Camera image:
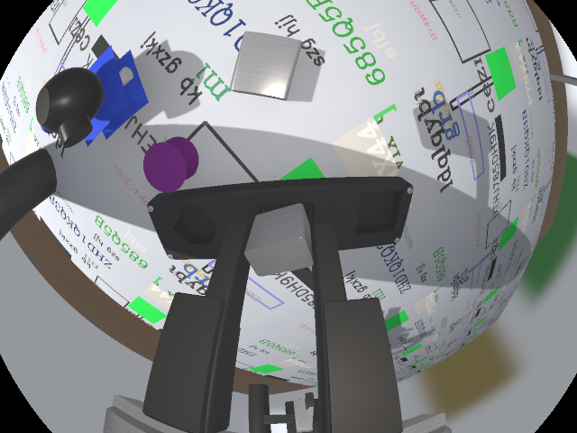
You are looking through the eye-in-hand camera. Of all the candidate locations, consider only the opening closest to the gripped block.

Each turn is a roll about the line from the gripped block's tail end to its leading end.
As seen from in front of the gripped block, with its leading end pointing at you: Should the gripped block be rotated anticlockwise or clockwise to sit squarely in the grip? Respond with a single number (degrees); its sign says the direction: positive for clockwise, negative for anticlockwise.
-17
